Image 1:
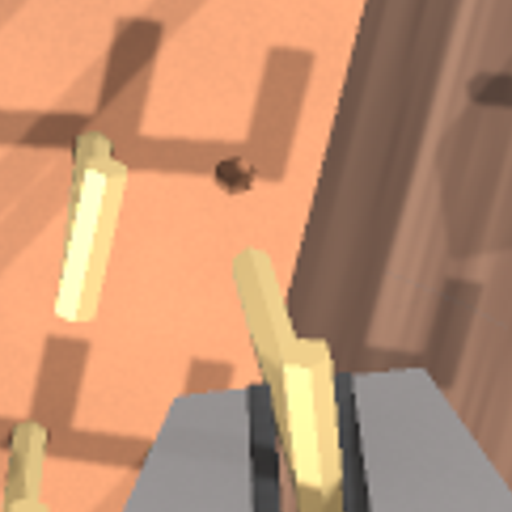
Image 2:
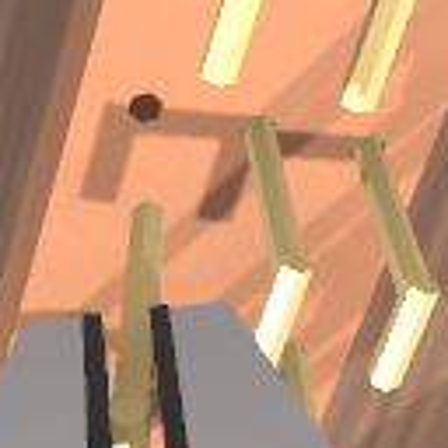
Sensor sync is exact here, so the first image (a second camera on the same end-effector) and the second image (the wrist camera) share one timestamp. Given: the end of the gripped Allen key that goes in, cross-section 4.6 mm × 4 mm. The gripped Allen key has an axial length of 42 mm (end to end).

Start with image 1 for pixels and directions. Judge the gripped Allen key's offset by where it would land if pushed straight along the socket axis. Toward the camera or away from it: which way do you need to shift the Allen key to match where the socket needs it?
Away
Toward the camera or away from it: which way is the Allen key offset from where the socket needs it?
Toward
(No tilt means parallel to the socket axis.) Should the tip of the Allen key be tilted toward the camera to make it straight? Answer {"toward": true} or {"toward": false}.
{"toward": false}
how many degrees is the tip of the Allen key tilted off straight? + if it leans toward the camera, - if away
+2°
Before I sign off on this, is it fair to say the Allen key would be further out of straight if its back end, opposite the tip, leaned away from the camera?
Yes
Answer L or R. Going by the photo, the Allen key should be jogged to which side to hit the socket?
L
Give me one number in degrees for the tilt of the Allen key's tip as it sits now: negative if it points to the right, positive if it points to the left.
+6°
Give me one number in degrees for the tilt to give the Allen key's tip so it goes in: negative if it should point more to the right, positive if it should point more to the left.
-6°
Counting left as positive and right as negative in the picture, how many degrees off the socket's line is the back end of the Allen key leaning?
-6°
